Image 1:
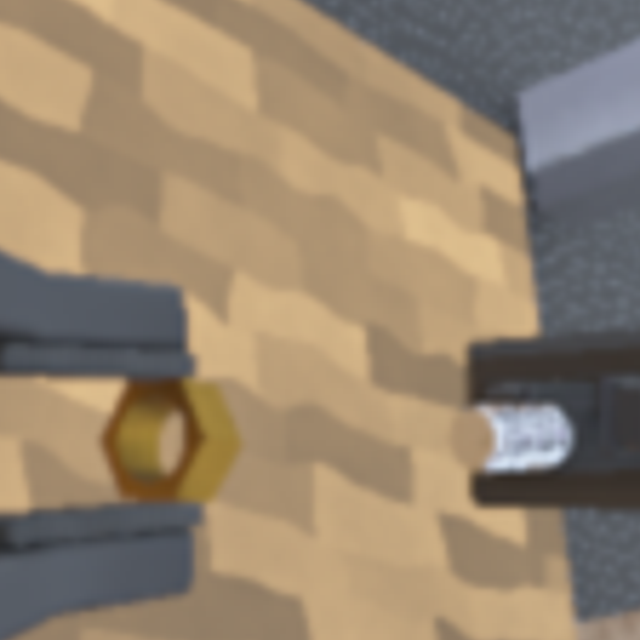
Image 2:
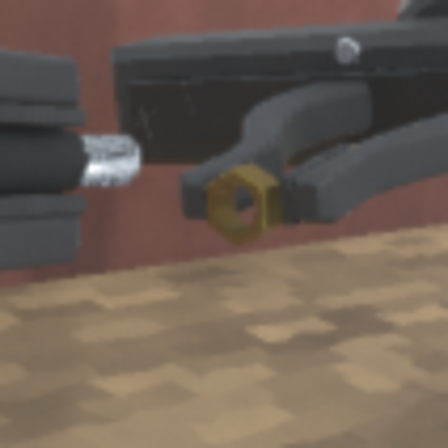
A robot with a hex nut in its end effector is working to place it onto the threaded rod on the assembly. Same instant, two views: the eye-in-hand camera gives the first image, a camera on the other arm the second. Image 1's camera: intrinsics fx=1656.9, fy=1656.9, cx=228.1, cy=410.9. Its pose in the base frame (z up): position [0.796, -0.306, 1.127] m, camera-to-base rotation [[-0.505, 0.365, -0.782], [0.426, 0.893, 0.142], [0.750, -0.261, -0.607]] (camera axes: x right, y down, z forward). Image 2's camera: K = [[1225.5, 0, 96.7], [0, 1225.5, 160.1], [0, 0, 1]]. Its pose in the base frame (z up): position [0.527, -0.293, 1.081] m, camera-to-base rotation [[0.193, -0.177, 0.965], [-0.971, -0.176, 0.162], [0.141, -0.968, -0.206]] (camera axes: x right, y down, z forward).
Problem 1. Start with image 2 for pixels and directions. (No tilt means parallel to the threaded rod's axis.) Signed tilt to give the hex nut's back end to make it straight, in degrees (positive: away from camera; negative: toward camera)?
+7.6°
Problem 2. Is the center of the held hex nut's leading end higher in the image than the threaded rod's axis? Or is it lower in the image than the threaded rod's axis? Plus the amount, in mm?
6.5 mm lower
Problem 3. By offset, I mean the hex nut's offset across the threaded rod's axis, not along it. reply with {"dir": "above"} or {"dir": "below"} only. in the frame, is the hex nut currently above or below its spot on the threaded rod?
{"dir": "below"}
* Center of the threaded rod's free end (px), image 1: (473, 438)
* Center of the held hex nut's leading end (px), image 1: (191, 445)
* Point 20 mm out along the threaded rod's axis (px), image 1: (328, 443)
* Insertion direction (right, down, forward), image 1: [0.70, -0.01, 0.71]
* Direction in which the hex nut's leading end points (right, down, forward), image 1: [0.62, 0.12, 0.78]
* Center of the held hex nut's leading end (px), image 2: (233, 207)
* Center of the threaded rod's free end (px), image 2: (120, 160)
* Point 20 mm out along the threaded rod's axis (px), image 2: (200, 160)
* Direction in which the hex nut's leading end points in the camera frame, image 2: [-0.64, 0.11, -0.76]
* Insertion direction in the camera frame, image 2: [-0.54, 0.00, -0.84]
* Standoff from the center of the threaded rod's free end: 29.5 mm
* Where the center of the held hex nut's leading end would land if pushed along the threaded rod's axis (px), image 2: (121, 215)
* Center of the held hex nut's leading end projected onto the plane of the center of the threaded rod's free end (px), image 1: (416, 438)
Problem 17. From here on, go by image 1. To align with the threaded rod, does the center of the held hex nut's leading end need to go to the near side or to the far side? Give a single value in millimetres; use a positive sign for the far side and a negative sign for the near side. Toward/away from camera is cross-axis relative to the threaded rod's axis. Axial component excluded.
-6.5
